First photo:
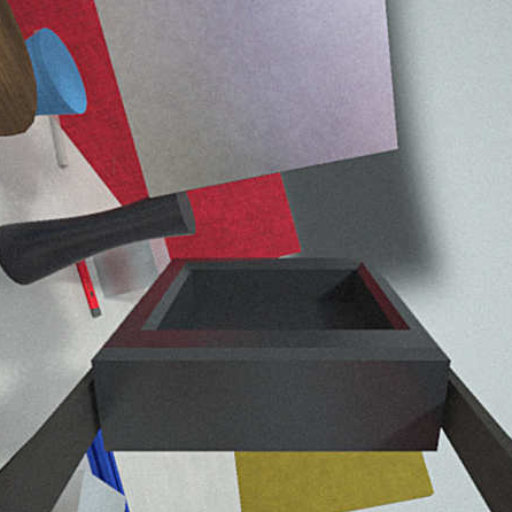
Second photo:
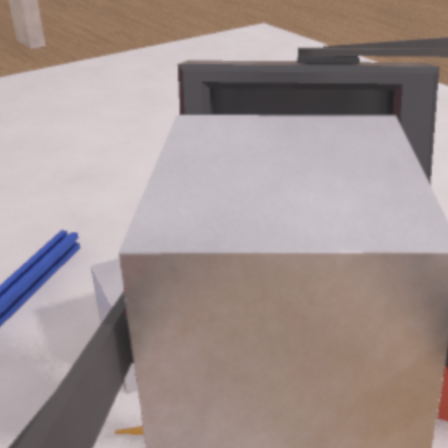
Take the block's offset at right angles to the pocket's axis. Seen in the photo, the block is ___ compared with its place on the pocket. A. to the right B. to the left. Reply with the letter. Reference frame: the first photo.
B
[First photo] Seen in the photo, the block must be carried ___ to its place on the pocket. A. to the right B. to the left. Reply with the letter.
A
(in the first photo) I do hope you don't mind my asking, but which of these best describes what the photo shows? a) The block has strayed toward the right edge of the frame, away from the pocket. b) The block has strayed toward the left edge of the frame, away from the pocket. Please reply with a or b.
b
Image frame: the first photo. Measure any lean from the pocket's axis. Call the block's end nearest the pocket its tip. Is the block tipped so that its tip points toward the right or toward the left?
Its tip points toward the right.
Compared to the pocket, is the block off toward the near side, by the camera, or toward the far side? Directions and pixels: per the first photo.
Toward the far side, 4.3 mm.
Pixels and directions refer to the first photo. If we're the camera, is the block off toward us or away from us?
away from us
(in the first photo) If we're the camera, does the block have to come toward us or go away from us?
toward us
